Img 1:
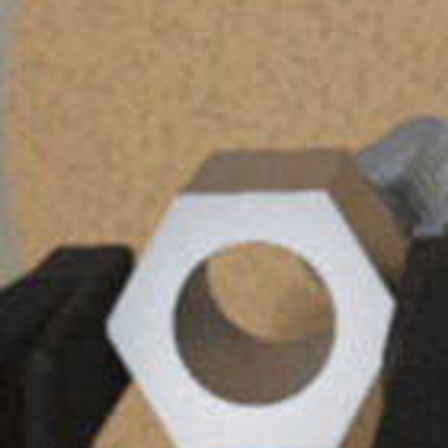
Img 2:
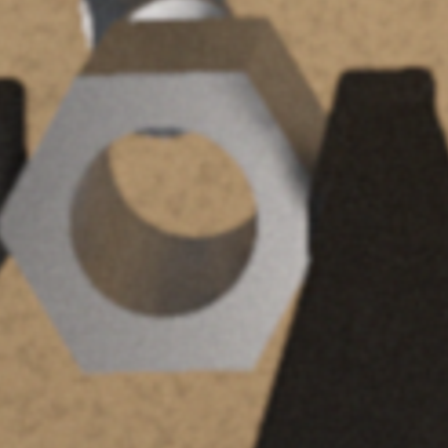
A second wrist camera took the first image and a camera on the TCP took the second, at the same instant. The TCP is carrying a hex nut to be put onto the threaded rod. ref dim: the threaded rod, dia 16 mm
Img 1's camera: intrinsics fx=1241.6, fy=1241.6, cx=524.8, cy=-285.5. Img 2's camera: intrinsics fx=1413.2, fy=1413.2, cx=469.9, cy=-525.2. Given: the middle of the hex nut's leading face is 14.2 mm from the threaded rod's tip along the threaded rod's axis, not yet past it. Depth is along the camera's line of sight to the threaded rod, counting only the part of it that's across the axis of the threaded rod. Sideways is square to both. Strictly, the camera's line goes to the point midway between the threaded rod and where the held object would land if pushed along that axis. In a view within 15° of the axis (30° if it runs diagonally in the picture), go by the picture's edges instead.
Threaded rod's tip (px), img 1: [346, 238]
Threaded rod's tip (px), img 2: [174, 66]
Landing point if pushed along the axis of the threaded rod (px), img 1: [345, 217]
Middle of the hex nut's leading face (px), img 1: [282, 264]
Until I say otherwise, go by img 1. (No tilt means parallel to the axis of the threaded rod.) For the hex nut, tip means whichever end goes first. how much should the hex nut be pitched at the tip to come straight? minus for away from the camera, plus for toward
+16°
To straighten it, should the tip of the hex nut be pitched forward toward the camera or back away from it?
The tip should be pitched forward toward the camera.
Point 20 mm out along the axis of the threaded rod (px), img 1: [253, 311]
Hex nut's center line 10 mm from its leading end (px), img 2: [172, 201]
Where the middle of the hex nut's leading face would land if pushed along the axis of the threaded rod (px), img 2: [175, 91]
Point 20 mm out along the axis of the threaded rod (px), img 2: [204, 149]
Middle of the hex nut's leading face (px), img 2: [195, 149]
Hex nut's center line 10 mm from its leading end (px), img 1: [262, 307]
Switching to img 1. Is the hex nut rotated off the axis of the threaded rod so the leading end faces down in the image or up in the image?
Up
